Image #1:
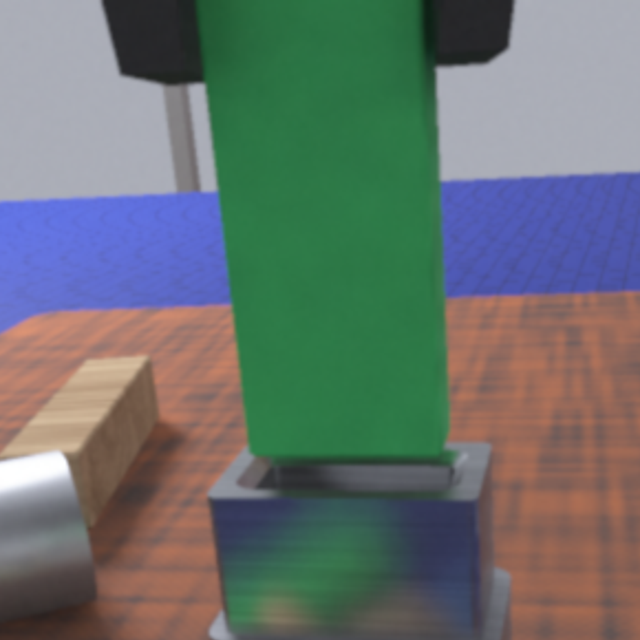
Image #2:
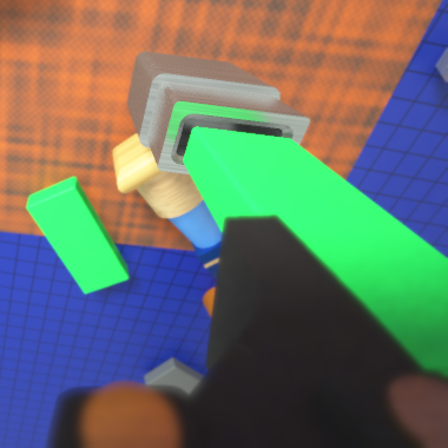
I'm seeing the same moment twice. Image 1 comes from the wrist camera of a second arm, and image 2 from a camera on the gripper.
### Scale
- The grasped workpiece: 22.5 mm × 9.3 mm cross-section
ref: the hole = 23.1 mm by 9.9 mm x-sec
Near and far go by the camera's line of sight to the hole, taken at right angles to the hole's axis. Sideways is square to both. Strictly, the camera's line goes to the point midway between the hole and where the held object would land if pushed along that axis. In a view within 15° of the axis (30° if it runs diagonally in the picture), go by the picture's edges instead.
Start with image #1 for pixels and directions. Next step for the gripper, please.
It's lined up and straight, so slide it straight in.
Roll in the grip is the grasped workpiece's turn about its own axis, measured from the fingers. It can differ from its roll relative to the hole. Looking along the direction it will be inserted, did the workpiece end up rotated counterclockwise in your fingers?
No
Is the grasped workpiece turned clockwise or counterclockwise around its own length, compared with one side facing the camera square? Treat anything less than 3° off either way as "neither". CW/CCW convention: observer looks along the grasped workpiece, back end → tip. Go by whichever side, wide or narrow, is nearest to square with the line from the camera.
clockwise
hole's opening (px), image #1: (352, 469)
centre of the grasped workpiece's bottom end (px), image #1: (350, 445)
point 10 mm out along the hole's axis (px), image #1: (346, 387)
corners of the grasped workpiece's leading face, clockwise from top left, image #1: (272, 433), (446, 433), (437, 457), (253, 457)
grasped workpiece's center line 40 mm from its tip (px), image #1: (321, 75)
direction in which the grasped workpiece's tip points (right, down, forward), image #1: [0.08, 0.91, 0.41]
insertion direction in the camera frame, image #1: [0.08, 0.91, 0.41]
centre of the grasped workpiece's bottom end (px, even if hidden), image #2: (235, 150)
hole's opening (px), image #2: (230, 145)
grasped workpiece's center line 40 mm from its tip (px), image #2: (357, 286)
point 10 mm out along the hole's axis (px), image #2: (248, 165)
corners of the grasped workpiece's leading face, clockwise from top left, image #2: (194, 128), (289, 139), (274, 171), (184, 160)
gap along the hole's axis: 3.0 mm
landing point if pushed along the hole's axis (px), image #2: (230, 145)
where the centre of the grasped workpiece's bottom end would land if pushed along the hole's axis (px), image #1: (352, 468)
